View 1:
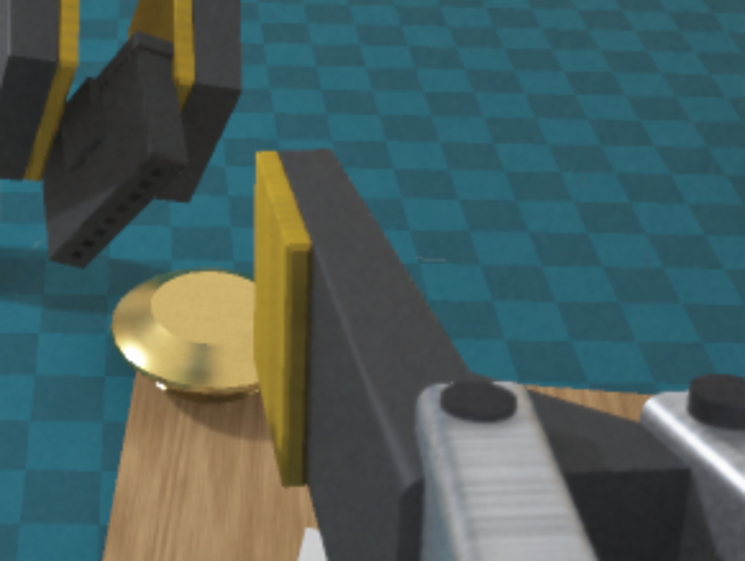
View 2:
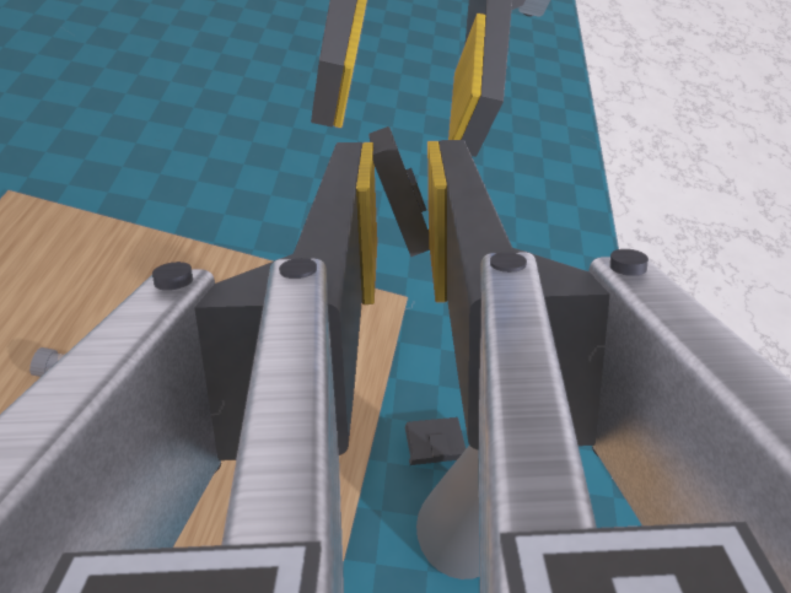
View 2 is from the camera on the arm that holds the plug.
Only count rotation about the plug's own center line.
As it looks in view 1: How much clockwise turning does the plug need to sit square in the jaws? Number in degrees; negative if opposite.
-18

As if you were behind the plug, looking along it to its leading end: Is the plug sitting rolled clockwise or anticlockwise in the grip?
Anticlockwise
